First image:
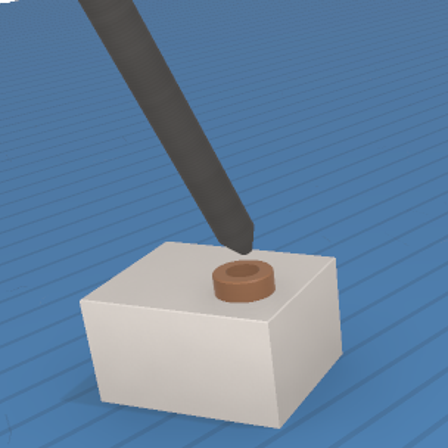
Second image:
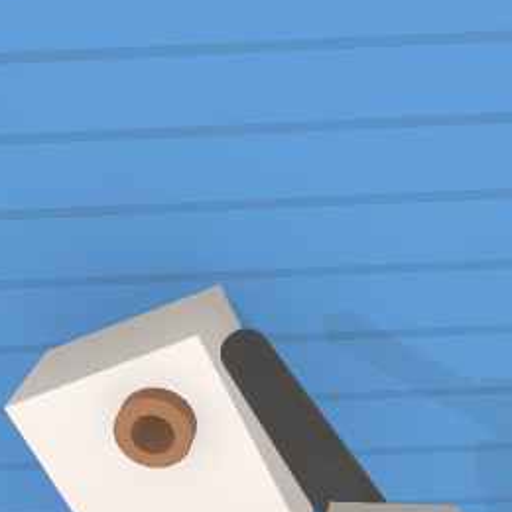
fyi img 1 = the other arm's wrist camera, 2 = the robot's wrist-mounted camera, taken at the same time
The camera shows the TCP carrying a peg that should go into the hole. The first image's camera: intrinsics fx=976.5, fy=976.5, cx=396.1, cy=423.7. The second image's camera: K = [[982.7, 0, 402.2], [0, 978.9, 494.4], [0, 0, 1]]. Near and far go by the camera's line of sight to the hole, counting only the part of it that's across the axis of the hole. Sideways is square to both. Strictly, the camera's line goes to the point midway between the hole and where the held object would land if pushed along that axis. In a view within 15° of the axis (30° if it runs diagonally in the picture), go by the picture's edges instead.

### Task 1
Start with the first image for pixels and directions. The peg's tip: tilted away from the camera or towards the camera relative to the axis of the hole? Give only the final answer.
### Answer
Away

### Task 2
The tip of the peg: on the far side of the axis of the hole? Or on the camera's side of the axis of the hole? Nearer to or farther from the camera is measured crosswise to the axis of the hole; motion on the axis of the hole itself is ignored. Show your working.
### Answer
The first image: tip at (246, 250), hole at (242, 270)
The second image: tip at (236, 339), hole at (152, 434)
Let g be the gap along the axis, d the offset away from the first image's camera, and s the offset to the right in the first image
s ≈ 1.4 mm
In the first image it looks 4.1 mm out along the axis: 0.93 g + 0.37 d = 4.1
In the second image it looks -20.2 mm out along the axis: 0.51 g + 0.84 d - 0.19 s = -20.2
Solving: g = 18.3 mm, d = -34.8 mm
Answer: Camera's side

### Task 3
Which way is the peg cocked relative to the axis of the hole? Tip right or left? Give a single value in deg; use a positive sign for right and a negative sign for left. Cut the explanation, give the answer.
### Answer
+20
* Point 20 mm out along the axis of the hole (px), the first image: (233, 193)
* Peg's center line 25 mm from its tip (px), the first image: (191, 152)
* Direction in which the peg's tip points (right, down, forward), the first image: [0.32, 0.64, 0.69]
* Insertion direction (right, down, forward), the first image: [0.03, 0.86, 0.52]
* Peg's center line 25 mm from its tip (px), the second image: (282, 407)
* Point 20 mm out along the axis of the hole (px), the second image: (130, 486)
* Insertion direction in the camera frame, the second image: [-0.01, -0.52, 0.86]
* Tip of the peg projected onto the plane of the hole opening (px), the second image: (249, 302)
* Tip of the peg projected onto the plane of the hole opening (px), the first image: (255, 327)

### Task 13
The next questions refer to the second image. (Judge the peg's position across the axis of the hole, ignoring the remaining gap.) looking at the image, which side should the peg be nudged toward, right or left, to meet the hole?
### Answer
left
